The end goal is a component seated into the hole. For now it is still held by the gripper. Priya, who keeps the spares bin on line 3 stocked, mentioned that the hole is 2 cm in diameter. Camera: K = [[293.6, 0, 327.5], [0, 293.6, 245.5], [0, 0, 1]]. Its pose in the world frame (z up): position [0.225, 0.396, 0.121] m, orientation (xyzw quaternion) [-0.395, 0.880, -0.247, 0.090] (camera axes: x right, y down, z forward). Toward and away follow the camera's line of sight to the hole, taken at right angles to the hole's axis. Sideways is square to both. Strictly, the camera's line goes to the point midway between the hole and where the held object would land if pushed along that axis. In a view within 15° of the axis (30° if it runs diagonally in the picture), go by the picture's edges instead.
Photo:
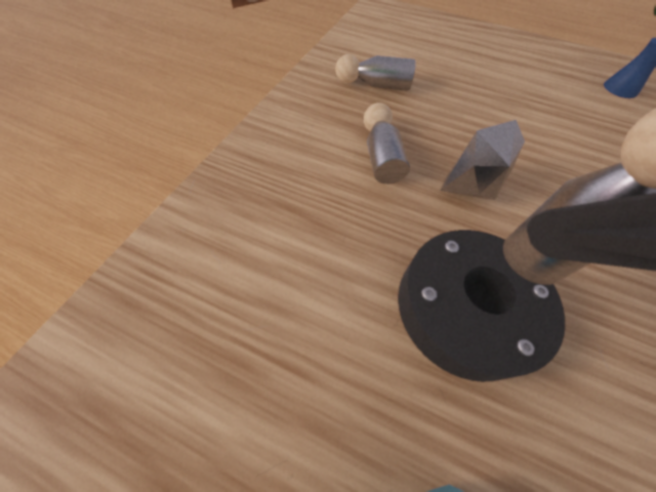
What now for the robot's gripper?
It's lined up and straight, so guide it straight in.
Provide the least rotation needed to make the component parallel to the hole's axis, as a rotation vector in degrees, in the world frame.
[0, 0, 0]
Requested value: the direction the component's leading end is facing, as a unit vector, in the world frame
[0.00, 0.00, -1.00]
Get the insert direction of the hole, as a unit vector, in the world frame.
[0.00, 0.00, -1.00]
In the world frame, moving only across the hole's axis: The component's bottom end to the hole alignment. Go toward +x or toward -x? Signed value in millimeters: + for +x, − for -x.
0.0
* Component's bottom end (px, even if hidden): [533, 257]
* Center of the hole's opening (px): [489, 289]
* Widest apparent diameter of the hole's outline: 57 px
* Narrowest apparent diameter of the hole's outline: 42 px
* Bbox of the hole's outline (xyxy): [463, 266, 515, 314]
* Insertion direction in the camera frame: [-0.04, 0.51, 0.86]
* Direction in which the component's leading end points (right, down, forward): [-0.04, 0.51, 0.86]
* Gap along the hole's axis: 26.6 mm
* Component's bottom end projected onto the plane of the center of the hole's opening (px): [489, 289]
